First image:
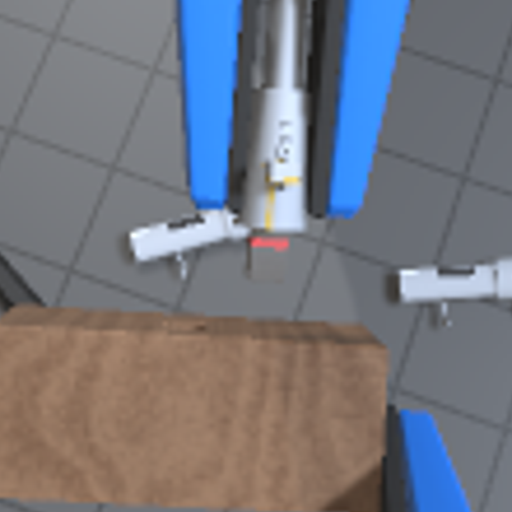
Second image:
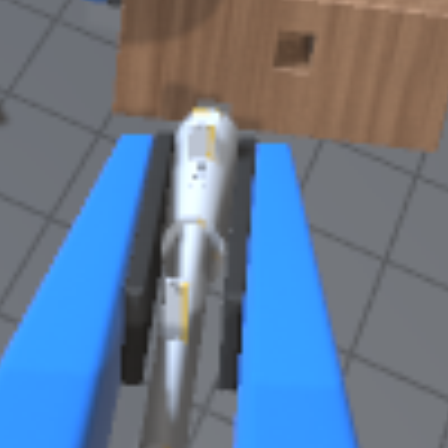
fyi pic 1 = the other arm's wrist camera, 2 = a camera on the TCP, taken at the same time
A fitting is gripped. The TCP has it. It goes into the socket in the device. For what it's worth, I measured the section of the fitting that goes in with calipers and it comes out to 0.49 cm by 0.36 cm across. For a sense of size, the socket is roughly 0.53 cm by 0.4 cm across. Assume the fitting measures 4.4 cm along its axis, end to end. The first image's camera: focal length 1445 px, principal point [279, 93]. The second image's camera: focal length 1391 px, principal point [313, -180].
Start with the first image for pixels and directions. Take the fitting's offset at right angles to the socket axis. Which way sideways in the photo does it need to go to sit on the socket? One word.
left
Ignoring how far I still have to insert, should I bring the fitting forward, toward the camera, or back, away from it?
I should bring it forward.
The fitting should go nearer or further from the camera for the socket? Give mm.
Nearer, 7 mm.
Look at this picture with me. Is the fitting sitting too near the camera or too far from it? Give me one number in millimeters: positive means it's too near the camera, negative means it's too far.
-7 mm
